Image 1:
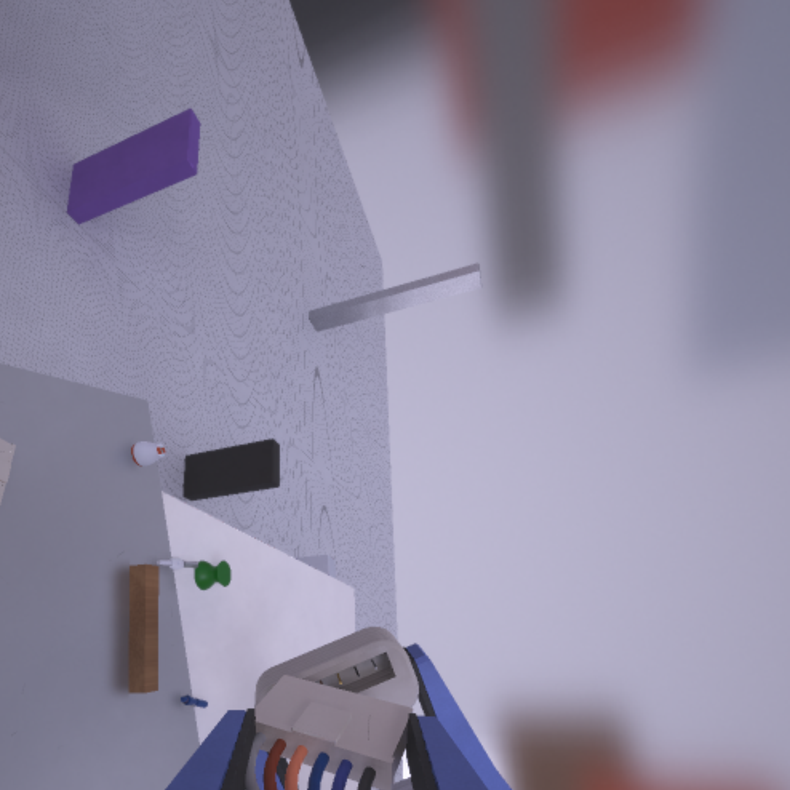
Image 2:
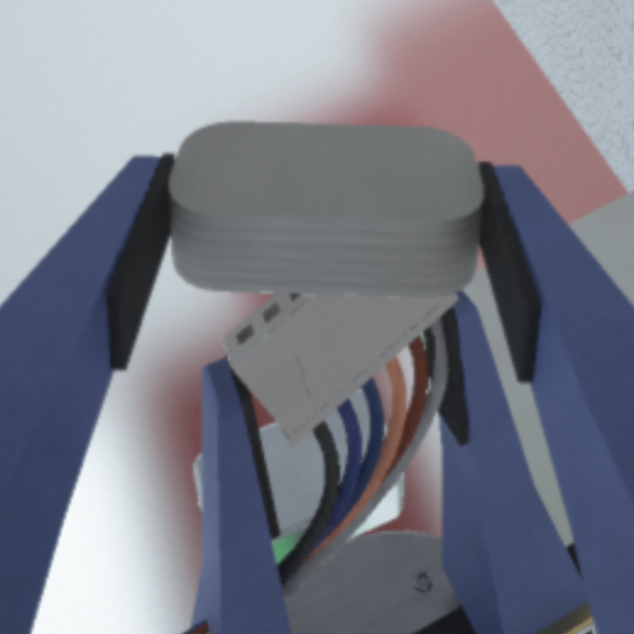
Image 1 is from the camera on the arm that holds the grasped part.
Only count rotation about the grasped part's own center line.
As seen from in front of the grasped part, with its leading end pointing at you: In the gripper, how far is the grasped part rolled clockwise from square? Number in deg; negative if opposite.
2.2
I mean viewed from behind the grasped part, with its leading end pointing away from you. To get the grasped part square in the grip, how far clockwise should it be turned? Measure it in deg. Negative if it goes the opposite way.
2.2
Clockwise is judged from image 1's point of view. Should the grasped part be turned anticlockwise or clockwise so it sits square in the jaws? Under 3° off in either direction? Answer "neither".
neither
